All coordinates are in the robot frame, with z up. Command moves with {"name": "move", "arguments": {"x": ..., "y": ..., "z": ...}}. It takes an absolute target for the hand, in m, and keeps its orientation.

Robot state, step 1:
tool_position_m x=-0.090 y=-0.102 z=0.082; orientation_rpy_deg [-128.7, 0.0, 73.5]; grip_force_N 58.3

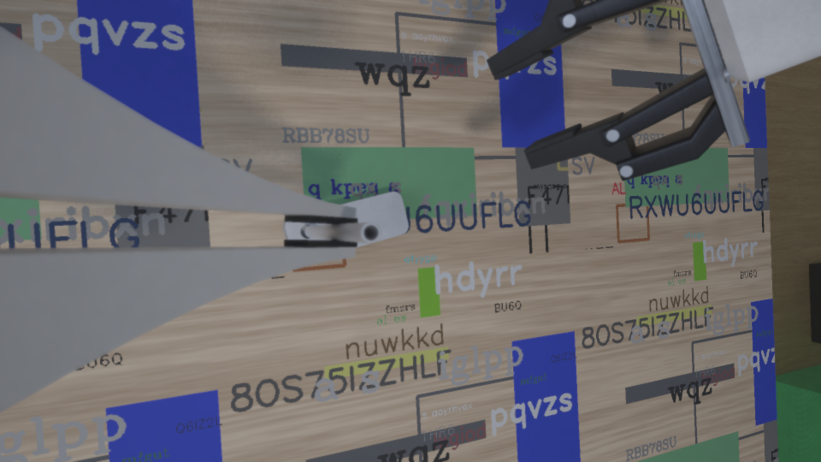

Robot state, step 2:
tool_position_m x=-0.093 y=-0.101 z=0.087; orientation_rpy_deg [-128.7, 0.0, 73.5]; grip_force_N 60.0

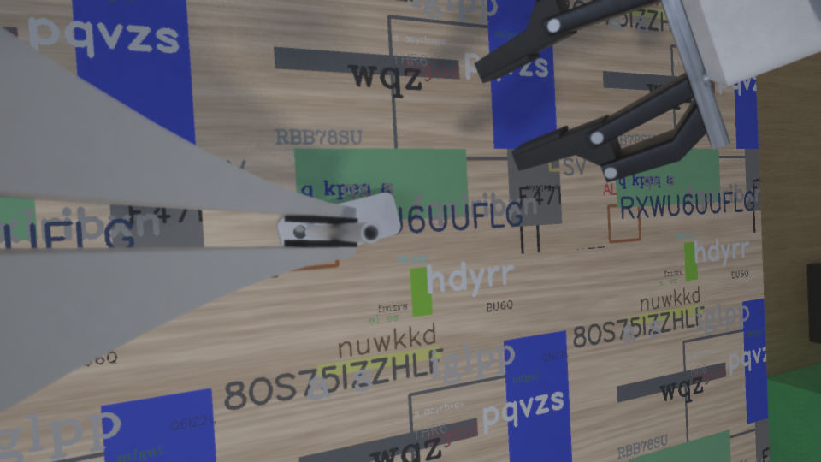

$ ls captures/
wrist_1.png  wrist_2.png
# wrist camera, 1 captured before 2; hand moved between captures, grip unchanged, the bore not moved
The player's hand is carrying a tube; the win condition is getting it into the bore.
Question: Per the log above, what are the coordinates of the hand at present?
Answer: x=-0.093 y=-0.101 z=0.087
